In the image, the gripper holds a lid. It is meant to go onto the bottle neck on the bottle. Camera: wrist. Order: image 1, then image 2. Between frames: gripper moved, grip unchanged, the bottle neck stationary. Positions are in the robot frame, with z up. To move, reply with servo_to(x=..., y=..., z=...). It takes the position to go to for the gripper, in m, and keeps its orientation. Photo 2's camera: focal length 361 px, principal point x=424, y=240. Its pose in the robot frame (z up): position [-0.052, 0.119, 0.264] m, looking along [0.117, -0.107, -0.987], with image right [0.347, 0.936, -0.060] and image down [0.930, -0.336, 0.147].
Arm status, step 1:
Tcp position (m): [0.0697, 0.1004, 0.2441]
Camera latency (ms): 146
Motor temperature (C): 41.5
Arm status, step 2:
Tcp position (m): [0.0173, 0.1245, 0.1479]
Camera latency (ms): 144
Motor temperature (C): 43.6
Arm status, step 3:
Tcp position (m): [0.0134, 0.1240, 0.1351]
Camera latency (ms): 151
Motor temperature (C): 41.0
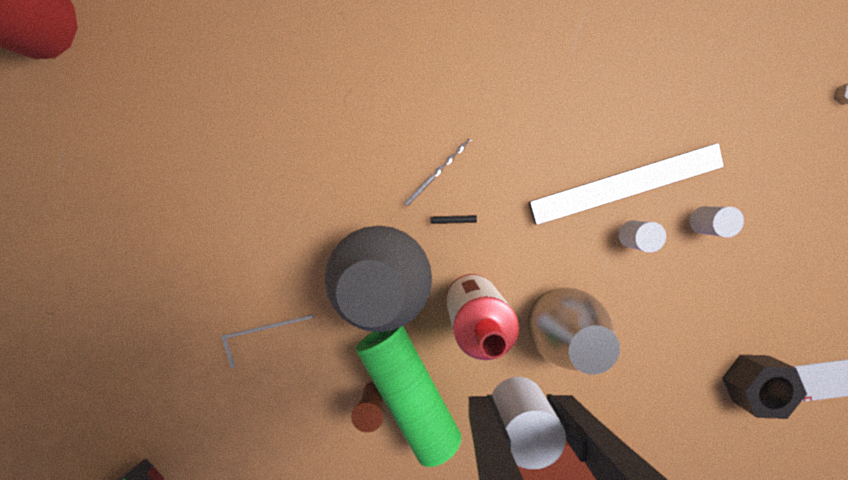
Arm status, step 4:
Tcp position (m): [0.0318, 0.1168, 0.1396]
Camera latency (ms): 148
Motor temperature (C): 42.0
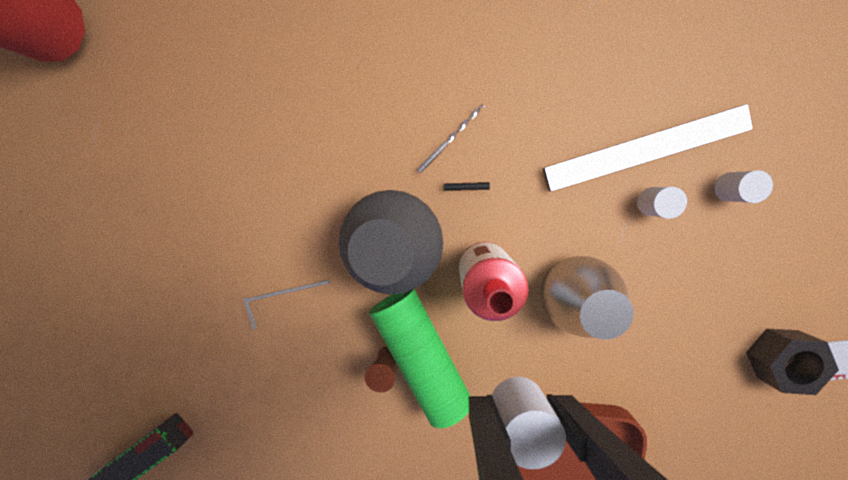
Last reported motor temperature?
42.0 C
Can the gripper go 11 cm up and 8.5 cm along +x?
servo_to(x=0.1168, y=0.1168, z=0.2496)
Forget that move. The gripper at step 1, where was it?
[0.0697, 0.1004, 0.2441]
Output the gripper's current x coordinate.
0.0318 m
